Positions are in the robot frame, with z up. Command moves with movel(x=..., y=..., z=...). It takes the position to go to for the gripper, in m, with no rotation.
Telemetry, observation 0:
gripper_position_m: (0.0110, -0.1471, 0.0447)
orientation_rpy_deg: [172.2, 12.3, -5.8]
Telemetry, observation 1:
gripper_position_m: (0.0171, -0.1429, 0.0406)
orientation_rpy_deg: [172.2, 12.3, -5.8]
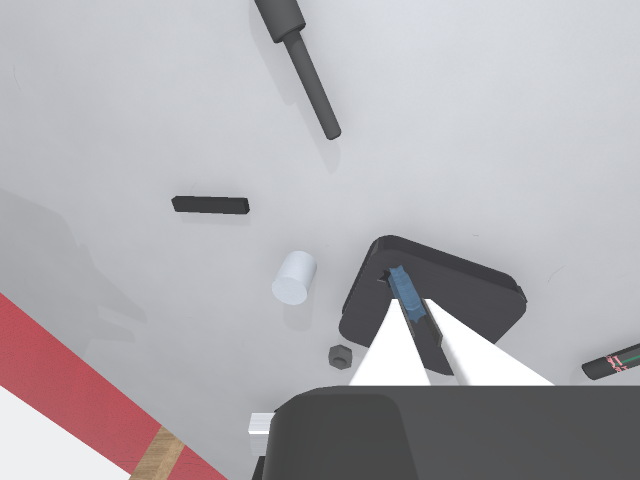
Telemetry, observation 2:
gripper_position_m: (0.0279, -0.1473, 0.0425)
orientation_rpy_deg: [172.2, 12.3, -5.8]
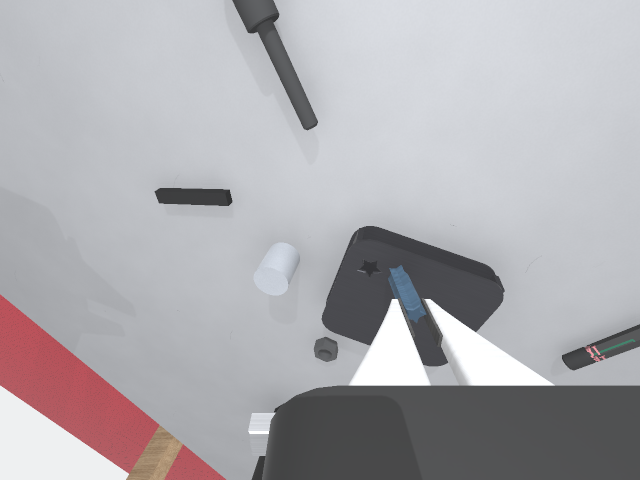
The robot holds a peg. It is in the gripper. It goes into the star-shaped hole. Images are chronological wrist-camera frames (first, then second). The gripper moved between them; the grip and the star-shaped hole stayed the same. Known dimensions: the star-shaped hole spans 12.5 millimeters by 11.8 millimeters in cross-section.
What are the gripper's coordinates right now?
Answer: (0.0279, -0.1473, 0.0425)
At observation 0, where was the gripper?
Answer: (0.0110, -0.1471, 0.0447)
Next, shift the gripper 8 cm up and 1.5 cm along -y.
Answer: movel(x=0.0279, y=-0.1623, z=0.1225)
